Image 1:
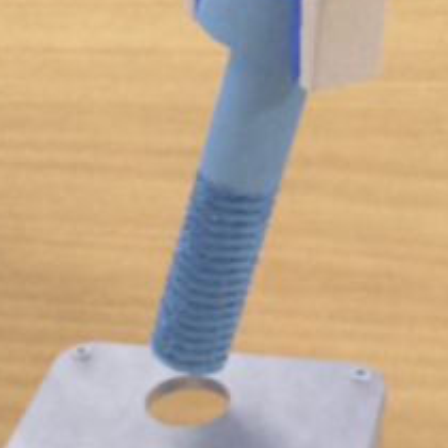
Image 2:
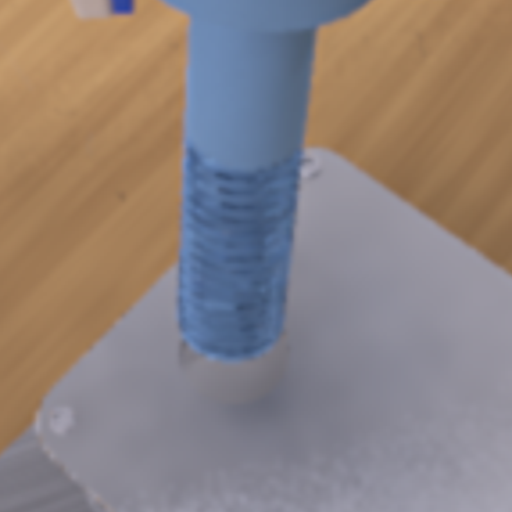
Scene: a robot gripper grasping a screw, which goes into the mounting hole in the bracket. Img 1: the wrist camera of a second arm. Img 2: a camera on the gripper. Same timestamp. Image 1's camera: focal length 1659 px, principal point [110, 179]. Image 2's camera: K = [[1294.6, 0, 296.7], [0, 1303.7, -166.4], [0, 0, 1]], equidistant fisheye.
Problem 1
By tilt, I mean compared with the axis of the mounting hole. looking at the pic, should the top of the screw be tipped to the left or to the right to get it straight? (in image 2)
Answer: left

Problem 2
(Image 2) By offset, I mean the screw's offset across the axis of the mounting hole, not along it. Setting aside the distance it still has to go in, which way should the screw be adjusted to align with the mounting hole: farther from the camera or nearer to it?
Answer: Nearer

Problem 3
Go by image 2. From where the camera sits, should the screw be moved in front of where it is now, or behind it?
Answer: in front

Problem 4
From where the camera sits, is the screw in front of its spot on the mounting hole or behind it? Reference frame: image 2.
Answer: behind

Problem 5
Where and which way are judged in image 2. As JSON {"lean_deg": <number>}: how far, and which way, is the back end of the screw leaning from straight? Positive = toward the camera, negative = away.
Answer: {"lean_deg": -17}
